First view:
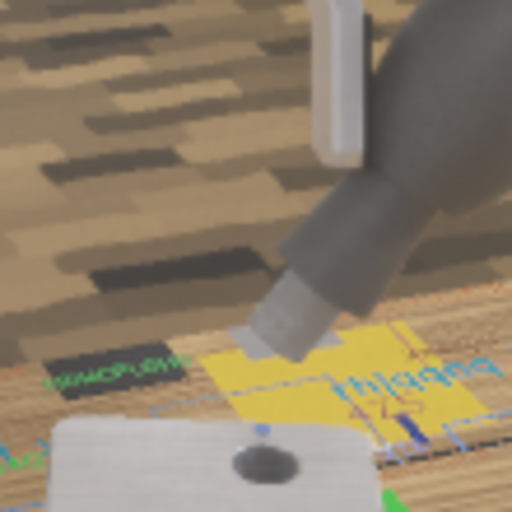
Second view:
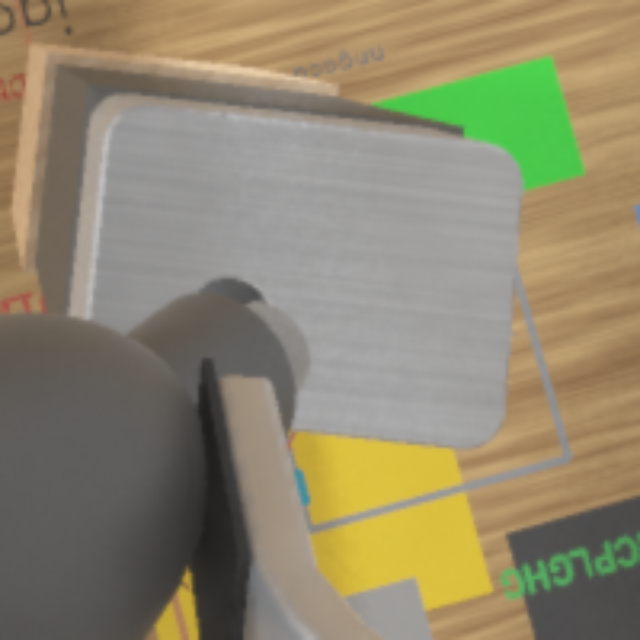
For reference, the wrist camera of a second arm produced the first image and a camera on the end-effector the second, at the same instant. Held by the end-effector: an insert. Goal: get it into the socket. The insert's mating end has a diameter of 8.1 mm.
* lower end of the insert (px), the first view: (274, 340)
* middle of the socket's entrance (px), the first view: (265, 463)
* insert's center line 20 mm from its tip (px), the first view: (376, 214)
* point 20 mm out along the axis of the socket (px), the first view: (272, 324)
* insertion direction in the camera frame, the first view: [0.01, 0.94, 0.35]
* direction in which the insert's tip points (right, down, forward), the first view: [-0.58, 0.79, 0.20]
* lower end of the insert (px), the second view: (266, 351)
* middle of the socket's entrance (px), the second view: (229, 323)
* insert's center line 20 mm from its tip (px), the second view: (149, 419)
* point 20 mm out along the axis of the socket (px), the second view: (270, 373)
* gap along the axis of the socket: 18.6 mm
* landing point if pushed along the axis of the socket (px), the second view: (228, 307)
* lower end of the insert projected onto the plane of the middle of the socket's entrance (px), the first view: (268, 470)

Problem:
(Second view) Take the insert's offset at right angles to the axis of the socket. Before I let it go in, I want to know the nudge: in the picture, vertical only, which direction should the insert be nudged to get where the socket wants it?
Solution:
Down

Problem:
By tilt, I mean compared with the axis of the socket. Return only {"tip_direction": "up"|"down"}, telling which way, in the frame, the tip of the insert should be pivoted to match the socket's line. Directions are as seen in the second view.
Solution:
{"tip_direction": "down"}

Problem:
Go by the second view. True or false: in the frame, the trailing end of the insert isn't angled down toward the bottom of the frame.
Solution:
False
